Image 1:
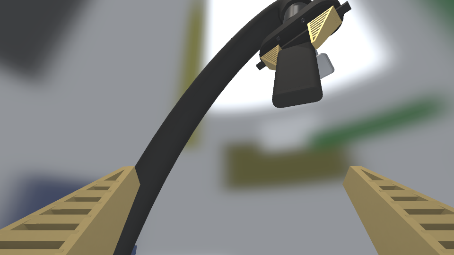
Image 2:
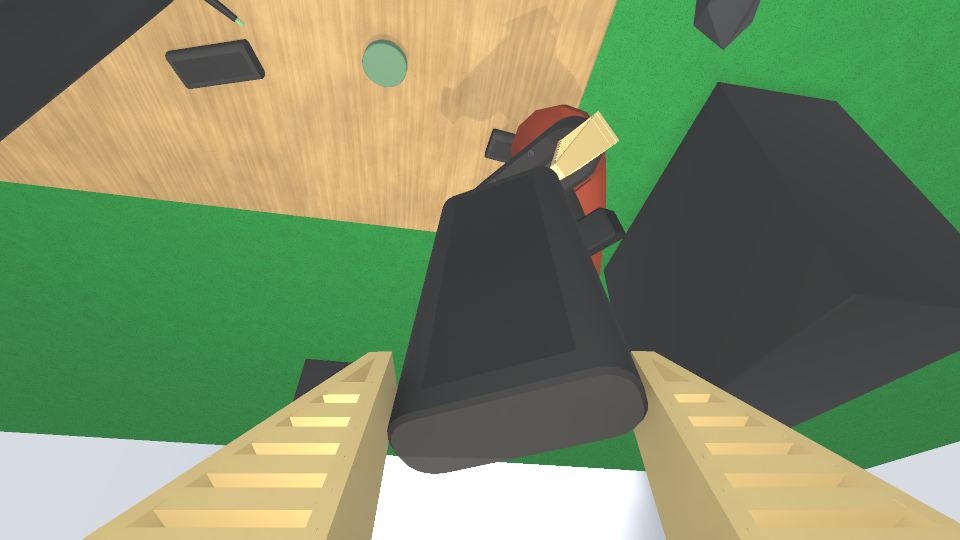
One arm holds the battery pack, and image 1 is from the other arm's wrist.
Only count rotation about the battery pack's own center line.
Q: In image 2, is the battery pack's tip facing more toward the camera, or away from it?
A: away
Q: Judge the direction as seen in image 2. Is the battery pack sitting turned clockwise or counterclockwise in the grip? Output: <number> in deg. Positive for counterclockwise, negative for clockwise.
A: 20.2
